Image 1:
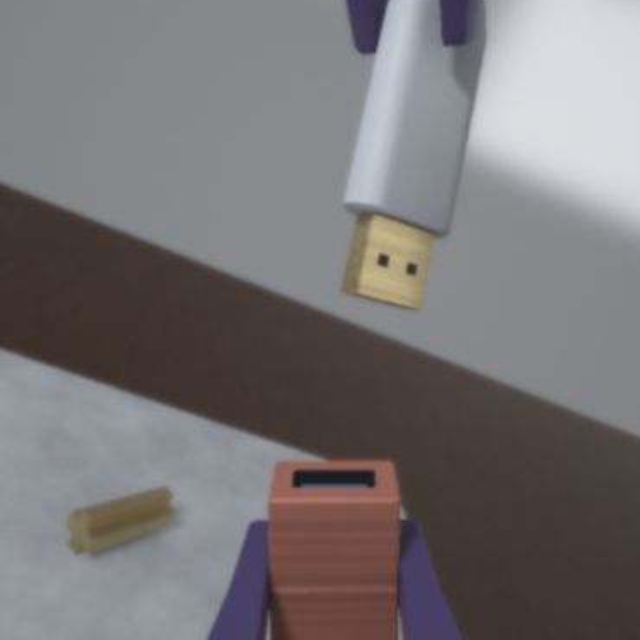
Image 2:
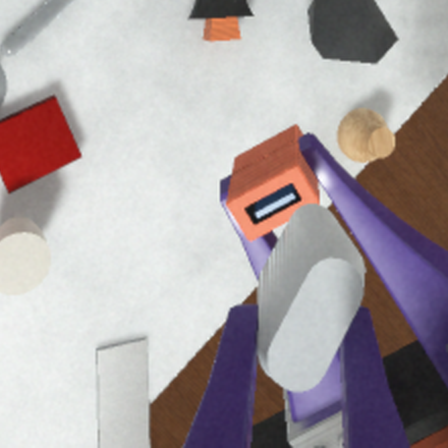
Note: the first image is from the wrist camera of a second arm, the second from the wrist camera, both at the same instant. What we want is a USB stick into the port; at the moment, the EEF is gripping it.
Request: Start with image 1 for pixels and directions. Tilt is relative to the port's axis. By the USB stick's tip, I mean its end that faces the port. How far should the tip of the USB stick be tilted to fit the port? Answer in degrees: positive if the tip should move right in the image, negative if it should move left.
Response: +12°
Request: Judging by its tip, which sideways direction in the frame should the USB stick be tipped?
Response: Right
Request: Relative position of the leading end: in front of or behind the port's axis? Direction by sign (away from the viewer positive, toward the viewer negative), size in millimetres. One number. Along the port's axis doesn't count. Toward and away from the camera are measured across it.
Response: 3.1
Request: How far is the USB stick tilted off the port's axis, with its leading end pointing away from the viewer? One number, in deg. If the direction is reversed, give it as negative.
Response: -17
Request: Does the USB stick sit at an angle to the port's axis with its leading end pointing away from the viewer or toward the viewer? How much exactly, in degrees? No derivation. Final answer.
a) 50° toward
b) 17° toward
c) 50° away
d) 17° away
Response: b
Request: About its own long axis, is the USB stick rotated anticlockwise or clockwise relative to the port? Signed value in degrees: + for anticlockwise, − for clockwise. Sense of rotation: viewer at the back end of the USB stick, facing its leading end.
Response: 30
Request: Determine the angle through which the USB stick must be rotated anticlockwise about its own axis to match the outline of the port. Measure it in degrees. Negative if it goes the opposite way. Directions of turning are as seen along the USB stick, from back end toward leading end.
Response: -30
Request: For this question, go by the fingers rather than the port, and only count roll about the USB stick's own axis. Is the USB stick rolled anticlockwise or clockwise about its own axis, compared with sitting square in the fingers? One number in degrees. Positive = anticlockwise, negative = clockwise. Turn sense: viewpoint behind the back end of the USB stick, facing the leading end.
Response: -29
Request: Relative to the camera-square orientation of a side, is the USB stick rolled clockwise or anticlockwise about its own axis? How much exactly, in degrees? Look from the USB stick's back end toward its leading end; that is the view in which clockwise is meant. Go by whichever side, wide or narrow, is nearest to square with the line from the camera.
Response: 36° anticlockwise
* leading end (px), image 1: x=380, y=302
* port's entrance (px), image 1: x=334, y=478
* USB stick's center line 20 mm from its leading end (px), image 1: x=407, y=173
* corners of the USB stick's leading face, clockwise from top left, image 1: x=339, y=292, x=356, y=294, x=421, y=311, x=402, y=308
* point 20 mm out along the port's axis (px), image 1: x=334, y=346
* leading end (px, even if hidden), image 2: x=293, y=243
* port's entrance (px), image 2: x=273, y=204
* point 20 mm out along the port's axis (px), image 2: x=270, y=254
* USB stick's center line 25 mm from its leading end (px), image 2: x=302, y=273
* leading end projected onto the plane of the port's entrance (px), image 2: x=293, y=179
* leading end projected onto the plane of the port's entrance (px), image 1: x=379, y=468
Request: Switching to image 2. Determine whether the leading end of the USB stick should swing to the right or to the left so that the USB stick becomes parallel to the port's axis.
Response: right
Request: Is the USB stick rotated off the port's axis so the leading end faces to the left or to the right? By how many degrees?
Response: 2° left
